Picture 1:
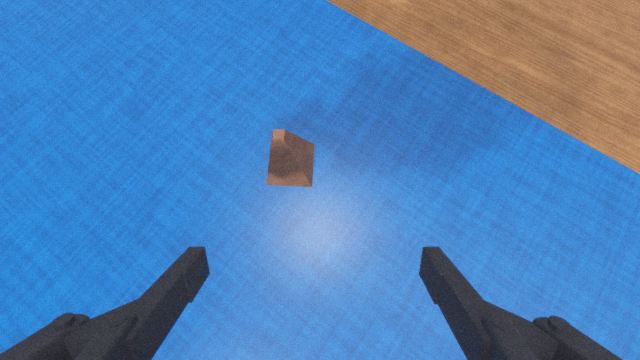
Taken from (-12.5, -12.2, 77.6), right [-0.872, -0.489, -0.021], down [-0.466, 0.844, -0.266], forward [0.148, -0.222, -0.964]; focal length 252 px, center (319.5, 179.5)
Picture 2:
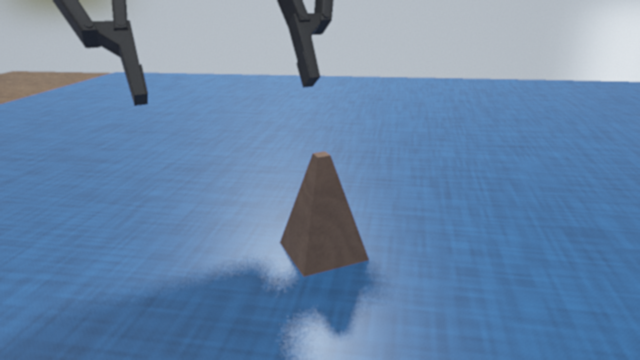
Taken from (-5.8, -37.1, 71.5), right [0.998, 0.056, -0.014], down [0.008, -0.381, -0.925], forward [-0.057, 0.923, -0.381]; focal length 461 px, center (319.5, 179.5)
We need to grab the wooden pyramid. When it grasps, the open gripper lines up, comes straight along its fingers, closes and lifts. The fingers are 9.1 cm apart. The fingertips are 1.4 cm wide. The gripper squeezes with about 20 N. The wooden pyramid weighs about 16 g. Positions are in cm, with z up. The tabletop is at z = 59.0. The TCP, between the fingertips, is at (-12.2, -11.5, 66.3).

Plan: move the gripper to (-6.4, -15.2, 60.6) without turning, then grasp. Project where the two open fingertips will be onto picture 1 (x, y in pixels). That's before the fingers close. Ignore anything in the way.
(208, 168) and (335, 167)

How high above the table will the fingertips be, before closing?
1.6 cm

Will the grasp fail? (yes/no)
no

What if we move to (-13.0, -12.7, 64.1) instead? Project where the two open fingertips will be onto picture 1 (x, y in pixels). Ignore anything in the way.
(253, 246) and (428, 246)

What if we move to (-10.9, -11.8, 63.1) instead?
(217, 240) and (378, 240)

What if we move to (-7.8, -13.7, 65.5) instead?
(171, 175) and (350, 174)

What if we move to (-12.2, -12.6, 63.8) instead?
(240, 239) and (411, 239)

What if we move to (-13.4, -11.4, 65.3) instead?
(237, 275) and (435, 276)

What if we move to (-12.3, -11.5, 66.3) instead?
(209, 261) and (423, 261)

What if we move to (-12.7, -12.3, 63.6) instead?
(245, 249) and (414, 249)

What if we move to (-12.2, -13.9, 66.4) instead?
(238, 211) and (442, 211)
